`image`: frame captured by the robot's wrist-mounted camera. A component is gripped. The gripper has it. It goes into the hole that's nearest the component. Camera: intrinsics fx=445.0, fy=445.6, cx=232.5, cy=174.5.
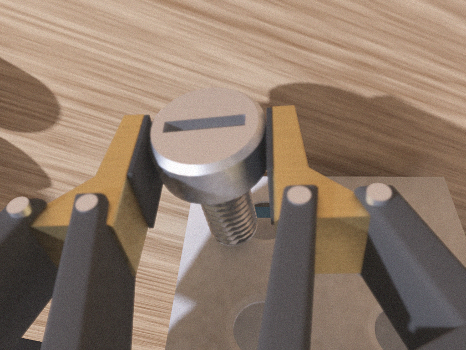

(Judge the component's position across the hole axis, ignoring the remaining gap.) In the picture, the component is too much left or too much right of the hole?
Too much left
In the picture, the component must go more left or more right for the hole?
More right
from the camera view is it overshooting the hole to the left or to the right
to the left
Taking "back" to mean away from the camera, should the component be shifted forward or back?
back
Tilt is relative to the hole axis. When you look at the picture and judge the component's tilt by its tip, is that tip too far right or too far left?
The tip is too far right.
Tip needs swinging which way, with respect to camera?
Toward the camera.
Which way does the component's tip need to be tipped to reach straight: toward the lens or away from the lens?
Toward the lens, by 5°.
